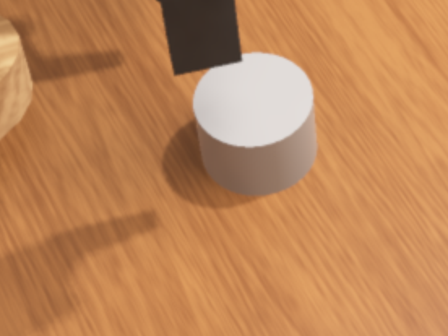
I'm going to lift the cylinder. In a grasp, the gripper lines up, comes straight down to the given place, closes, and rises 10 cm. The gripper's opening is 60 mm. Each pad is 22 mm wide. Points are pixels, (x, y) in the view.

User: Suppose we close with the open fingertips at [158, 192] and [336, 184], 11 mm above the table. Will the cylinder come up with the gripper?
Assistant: No.
